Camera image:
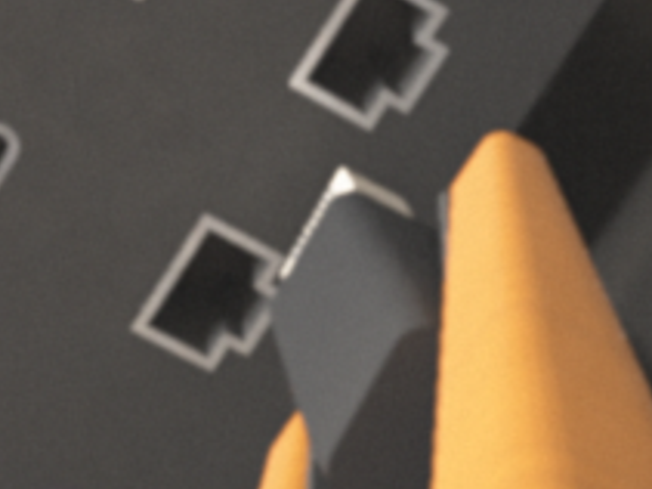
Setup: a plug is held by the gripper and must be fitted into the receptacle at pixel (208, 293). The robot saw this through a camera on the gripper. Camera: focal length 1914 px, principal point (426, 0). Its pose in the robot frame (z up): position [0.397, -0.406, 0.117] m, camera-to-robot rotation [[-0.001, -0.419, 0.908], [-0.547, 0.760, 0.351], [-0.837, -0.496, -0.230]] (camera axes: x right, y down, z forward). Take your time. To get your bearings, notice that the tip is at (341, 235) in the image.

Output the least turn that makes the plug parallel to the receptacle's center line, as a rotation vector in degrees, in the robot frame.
[0, 0, -8]
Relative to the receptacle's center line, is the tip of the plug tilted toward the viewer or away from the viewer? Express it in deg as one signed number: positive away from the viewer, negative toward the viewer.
7
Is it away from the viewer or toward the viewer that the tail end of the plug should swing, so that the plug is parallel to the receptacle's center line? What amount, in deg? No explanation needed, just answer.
Away, 7°
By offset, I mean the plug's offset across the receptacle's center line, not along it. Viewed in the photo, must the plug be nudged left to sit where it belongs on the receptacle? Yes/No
Yes
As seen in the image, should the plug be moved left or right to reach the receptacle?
Left
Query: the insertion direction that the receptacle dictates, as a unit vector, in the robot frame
[0.98, 0.18, 0.00]
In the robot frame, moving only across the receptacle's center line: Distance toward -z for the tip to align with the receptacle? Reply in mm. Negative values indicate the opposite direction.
-6
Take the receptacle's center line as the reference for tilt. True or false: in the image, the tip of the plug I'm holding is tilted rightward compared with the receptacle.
False
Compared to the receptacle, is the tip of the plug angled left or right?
Left.
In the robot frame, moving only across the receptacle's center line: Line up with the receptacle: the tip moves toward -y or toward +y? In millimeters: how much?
+y, 14 mm
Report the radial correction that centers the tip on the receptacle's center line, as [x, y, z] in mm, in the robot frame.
[-2.5, 14.2, 6.2]
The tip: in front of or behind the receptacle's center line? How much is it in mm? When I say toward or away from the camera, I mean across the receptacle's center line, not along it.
In front, 9 mm
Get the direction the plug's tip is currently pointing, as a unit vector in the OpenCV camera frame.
[-0.18, -0.16, 0.97]
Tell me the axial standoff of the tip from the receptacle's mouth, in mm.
7 mm
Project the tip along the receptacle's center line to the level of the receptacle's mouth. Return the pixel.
(337, 206)
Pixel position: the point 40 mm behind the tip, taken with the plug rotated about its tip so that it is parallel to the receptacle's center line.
(370, 445)
